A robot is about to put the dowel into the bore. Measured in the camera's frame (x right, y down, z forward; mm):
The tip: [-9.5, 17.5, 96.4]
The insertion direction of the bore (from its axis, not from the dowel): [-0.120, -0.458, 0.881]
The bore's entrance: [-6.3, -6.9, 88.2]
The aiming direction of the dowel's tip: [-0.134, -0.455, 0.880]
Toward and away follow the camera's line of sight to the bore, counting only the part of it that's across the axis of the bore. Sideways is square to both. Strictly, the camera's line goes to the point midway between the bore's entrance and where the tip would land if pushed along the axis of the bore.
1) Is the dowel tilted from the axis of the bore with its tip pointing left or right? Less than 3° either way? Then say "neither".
neither
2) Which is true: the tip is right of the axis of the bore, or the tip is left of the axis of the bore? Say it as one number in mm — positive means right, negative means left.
-4.5
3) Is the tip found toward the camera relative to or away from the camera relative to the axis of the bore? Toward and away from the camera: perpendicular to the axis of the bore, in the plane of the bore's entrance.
Away
